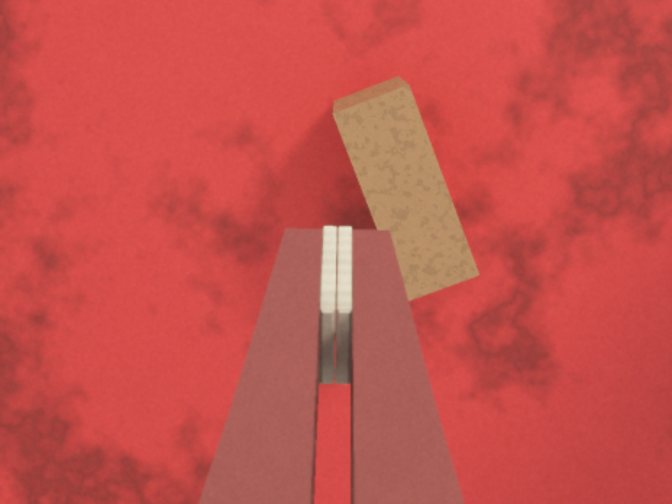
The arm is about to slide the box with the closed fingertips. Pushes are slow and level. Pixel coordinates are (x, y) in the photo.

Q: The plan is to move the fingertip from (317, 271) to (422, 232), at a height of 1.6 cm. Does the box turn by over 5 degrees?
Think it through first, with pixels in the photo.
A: In the photo, it goes mostly right.
The center of mass is at (401, 181). Projected to the push's height, it's at (399, 176).
The push's line passes below the center of mass.
Pushing right, below the center of mass, turns it counterclockwise.
Answer: Yes
